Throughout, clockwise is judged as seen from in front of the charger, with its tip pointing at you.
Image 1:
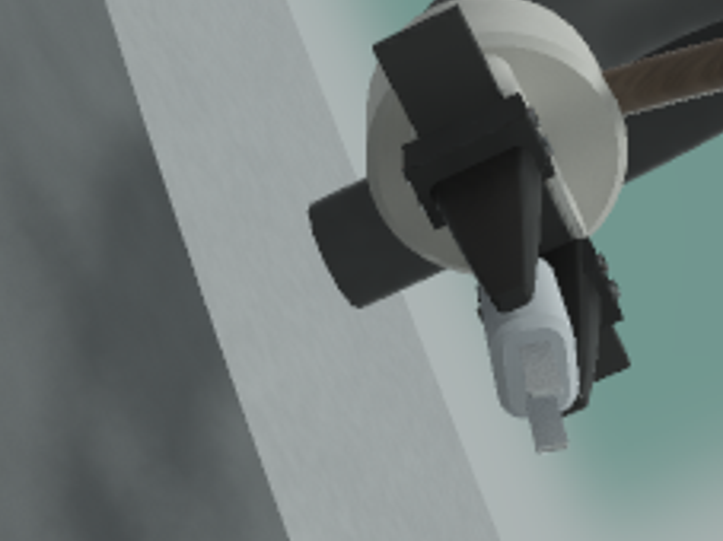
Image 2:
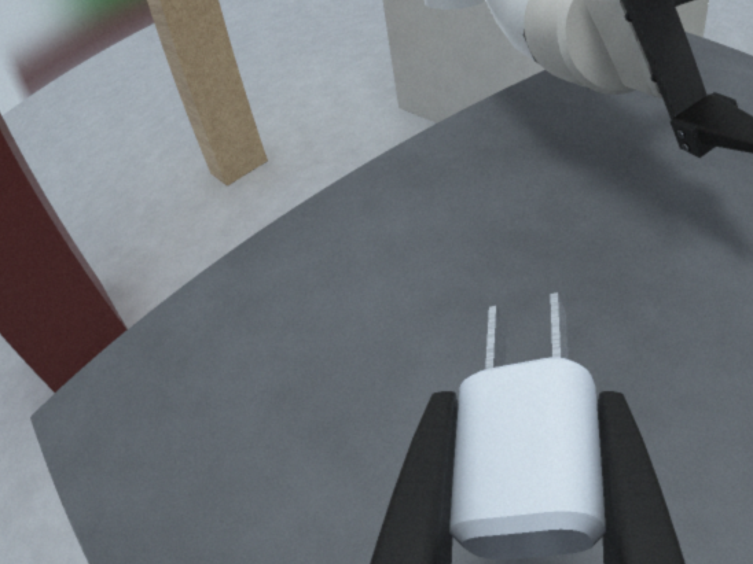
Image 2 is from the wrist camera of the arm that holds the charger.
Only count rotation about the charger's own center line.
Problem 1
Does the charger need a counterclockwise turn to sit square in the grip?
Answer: yes
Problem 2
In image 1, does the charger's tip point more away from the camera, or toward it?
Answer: toward
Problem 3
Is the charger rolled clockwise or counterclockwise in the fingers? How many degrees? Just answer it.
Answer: clockwise, 17 degrees
